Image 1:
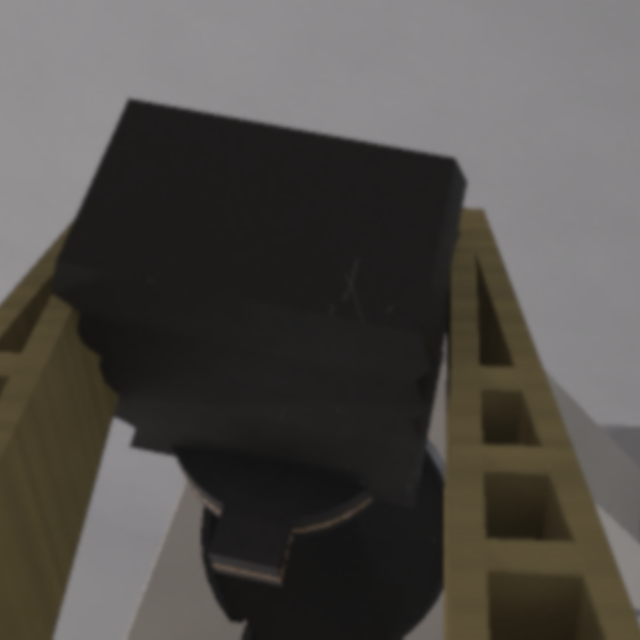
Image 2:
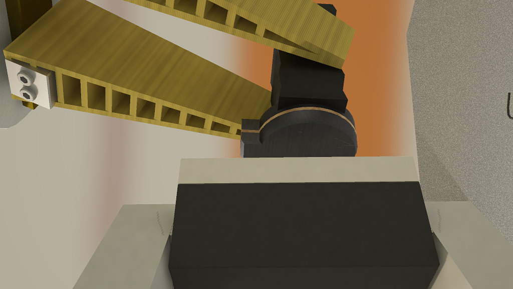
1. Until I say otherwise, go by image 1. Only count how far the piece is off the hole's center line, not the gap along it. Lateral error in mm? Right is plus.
-1.4 mm
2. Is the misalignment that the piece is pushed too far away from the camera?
Yes
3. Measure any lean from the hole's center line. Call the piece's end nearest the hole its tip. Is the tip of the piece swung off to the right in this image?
No.
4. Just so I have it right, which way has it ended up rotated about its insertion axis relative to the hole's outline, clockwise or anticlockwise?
Anticlockwise
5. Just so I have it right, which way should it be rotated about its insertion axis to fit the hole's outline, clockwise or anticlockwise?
Clockwise
